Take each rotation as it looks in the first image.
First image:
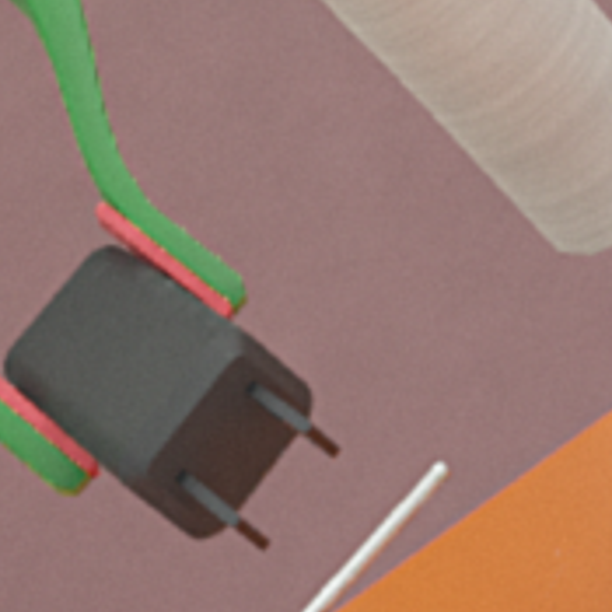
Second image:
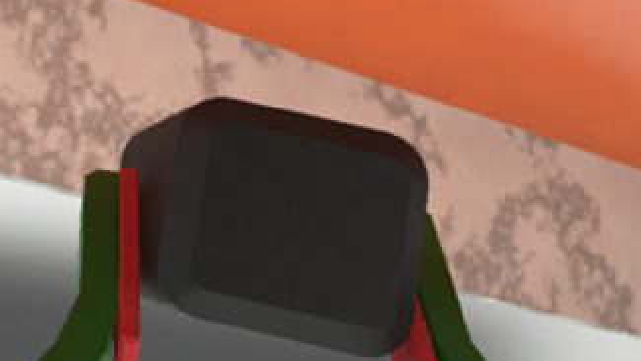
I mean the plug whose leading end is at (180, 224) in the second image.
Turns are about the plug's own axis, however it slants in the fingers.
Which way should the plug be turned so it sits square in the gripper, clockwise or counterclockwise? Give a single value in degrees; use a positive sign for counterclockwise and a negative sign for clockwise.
-5.9

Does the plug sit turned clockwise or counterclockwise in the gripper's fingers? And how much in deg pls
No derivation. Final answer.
Counterclockwise, 5.9°
